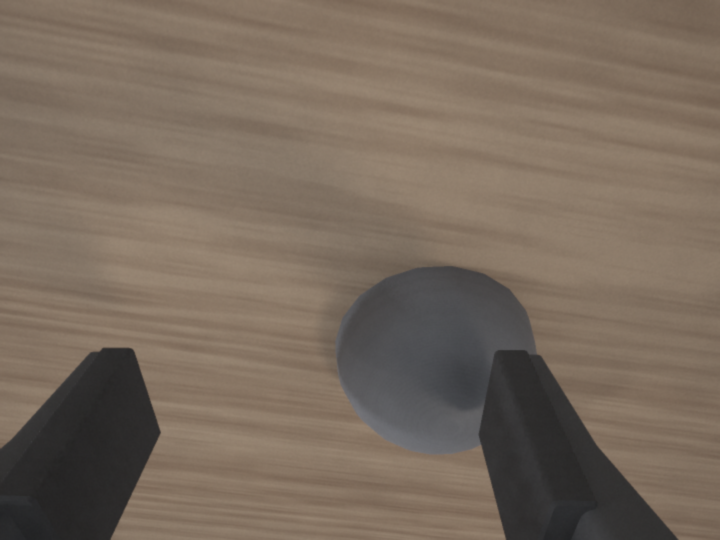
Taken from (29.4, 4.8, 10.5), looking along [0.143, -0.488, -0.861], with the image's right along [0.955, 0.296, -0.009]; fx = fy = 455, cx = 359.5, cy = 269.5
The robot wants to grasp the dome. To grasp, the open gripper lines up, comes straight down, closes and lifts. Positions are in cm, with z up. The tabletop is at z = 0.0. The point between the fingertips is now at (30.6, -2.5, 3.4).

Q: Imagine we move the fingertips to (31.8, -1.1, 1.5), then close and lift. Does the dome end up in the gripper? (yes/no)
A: no

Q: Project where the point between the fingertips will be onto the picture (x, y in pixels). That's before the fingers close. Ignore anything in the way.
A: (387, 306)

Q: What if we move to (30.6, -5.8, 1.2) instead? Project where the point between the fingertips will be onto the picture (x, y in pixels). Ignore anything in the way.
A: (295, 416)
